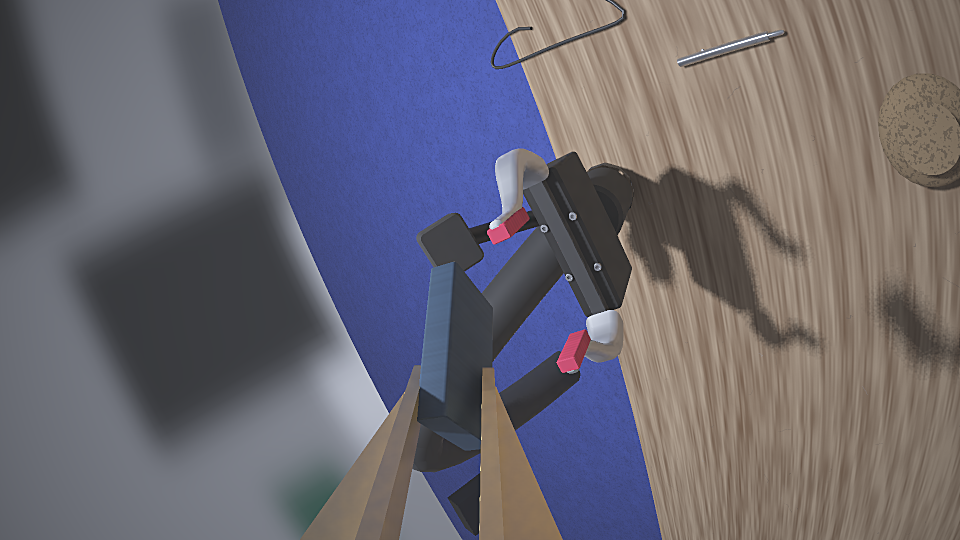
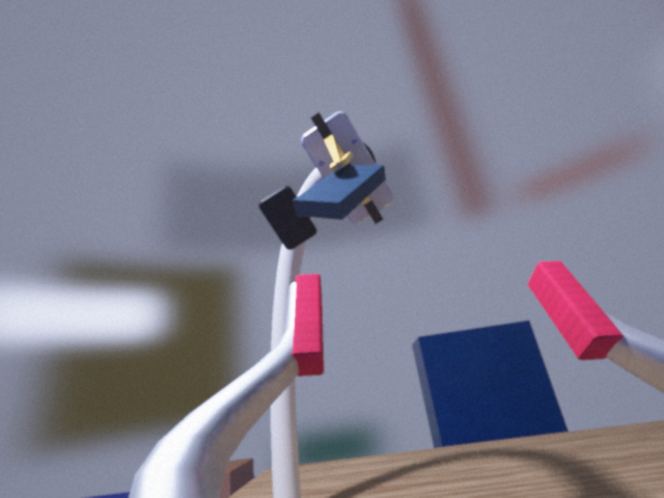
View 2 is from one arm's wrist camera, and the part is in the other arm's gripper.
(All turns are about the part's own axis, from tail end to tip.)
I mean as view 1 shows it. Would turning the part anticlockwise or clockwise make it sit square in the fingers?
Clockwise
